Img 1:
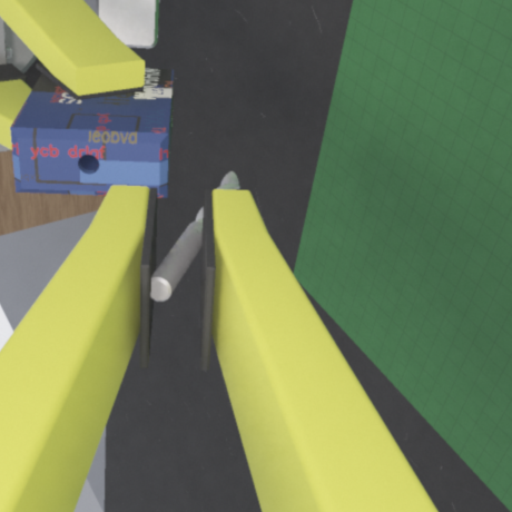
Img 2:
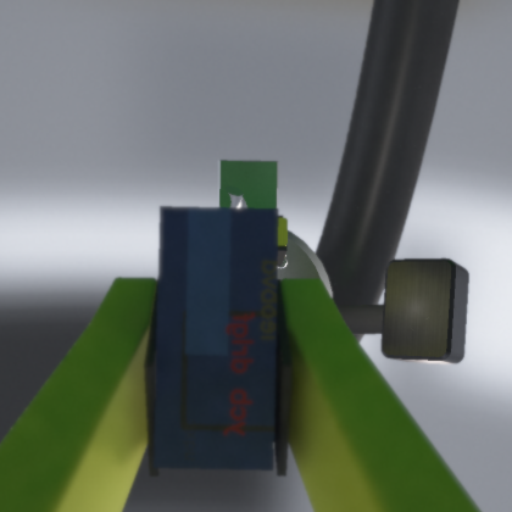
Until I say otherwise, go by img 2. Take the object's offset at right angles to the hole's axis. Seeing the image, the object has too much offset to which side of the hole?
The right
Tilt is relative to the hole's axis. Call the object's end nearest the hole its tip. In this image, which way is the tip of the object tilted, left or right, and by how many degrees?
Left, 5 degrees
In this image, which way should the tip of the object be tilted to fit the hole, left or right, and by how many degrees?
Right, 5 degrees
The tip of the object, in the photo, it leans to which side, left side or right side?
left
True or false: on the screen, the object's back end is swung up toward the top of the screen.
False
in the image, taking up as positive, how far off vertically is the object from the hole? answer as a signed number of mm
+33 mm
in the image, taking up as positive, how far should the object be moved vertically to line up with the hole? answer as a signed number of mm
-33 mm
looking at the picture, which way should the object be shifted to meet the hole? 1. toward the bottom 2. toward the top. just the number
1
